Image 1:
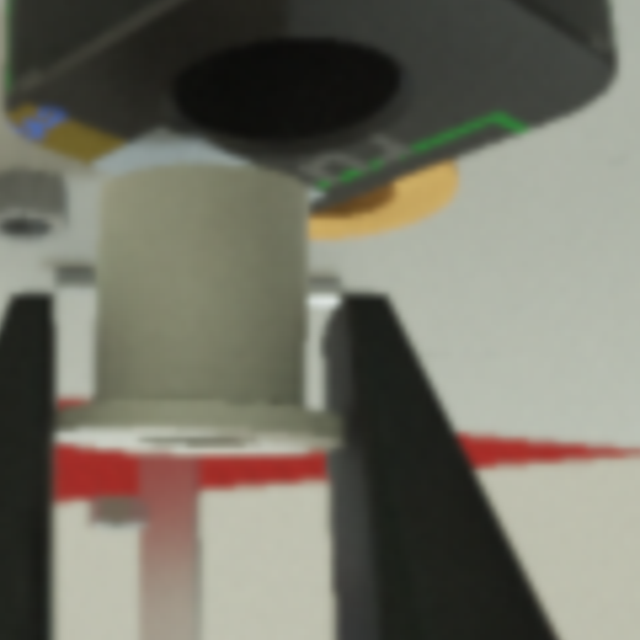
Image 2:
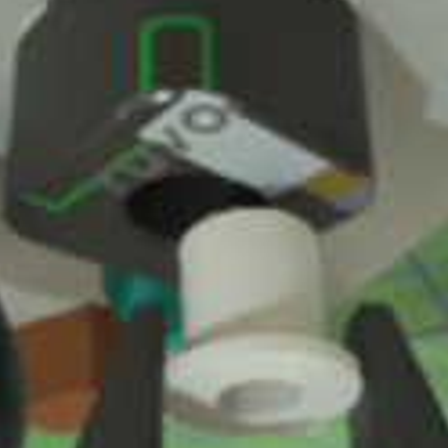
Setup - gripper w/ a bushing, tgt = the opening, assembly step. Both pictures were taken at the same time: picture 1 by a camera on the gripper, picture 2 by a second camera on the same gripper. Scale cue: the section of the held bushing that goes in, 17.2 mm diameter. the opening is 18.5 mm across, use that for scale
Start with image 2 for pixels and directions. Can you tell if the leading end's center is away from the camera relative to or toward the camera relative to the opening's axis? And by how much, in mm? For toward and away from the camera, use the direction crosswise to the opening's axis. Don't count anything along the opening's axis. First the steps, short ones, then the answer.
Image 2: leading end at (247, 250), opening at (194, 215)
Image 1: leading end at (203, 194), opening at (285, 103)
Let g be the gap along the axis, d the offset away from image 2's camera, and s the offset to the right in image 2
s ≈ 6.7 mm
In image 2 it looks 4.5 mm out along the axis: 0.87 g + 0.49 d - 0.02 s = 4.5
In image 1 it looks 6.9 mm out along the axis: 0.89 g - 0.46 d - 0.06 s = 6.9
Solving: g = 6.8 mm, d = -2.7 mm
Final answer: toward, 2.7 mm
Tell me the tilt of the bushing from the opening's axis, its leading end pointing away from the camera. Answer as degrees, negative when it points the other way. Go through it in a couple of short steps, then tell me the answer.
Leading end at (247, 250)
20 mm back along its center line: (259, 394)
If it were straight, that would be at (253, 402)
The difference has a component of 6.4 px toward the camera
At about 2.48 px/mm, that's 6.4 / 2.48 = 2.6 mm
Its tail end leans asin(2.6 / 20) = 7° that way, so its leading end points away from the camera
Final answer: 7
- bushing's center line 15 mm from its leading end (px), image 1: (199, 374)
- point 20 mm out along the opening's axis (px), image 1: (295, 337)
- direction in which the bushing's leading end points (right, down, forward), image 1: [0.03, -0.99, 0.15]
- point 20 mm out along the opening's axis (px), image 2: (196, 357)
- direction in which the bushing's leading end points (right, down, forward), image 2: [-0.03, -0.88, 0.47]
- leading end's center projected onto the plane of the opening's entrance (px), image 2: (245, 203)
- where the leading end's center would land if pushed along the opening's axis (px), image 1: (201, 120)
